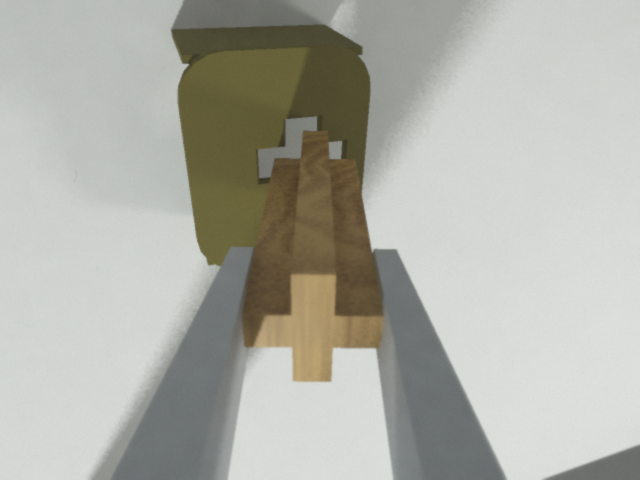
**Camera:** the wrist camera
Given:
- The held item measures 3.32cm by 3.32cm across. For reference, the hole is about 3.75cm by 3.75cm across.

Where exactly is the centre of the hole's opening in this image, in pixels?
[302, 161]
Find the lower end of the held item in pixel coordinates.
[314, 170]
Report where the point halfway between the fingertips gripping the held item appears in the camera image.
[313, 271]
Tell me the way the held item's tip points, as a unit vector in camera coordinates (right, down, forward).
[-0.01, -0.52, 0.85]
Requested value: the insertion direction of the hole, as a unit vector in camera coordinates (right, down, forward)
[-0.32, -0.55, 0.77]
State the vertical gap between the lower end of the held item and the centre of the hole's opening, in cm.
0.72 cm
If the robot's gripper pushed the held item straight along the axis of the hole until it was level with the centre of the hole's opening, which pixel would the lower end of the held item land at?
[309, 162]
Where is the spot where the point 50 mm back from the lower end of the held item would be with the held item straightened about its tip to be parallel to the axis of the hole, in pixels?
[360, 232]
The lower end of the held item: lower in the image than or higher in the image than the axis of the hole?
lower
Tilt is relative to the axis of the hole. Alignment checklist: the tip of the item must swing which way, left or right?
left
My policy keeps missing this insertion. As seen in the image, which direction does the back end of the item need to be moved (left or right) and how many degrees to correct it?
Right, 18 degrees
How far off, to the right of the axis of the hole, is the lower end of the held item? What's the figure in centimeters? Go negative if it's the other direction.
+0.31
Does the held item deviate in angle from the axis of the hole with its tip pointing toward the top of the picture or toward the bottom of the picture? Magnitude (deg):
down, 4 deg
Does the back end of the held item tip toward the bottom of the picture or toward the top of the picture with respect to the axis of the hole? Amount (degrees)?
up, 4 deg
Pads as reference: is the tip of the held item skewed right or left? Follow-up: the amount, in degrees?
0 deg
